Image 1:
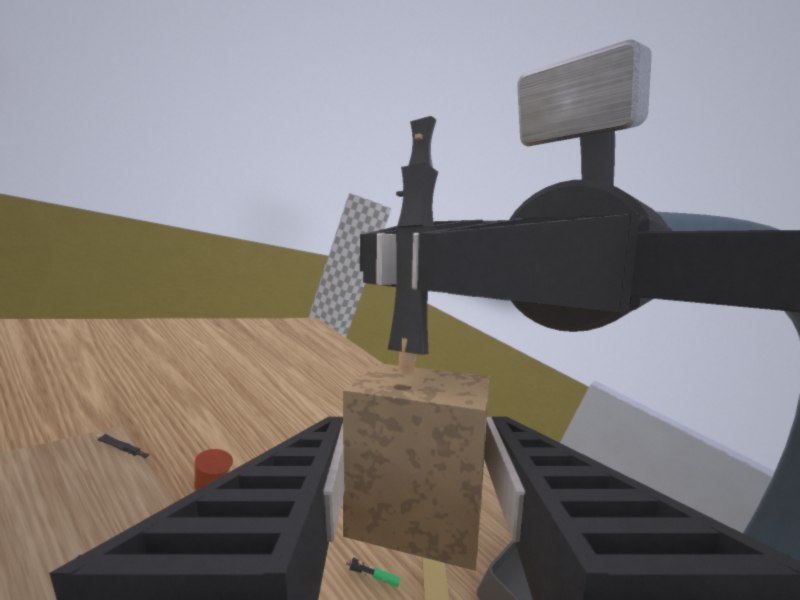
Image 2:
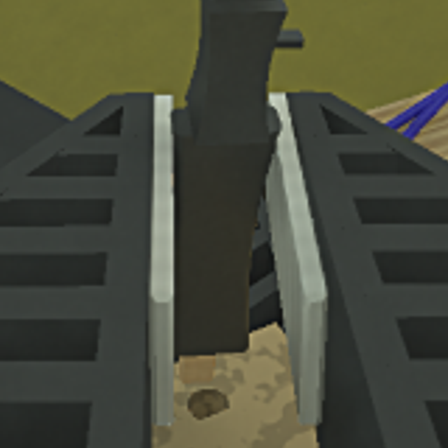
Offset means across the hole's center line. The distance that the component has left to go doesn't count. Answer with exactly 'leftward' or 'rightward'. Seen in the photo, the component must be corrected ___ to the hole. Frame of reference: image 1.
leftward

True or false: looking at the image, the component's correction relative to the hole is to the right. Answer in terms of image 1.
False

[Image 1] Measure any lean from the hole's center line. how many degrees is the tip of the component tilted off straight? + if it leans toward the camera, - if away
+9°

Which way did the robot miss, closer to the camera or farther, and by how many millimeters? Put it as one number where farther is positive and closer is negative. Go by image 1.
-1 mm

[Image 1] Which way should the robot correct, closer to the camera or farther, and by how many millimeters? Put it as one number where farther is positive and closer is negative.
+1 mm

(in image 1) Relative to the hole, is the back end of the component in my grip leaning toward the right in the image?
Yes

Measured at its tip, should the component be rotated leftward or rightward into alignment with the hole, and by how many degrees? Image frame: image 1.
Rightward, 2°
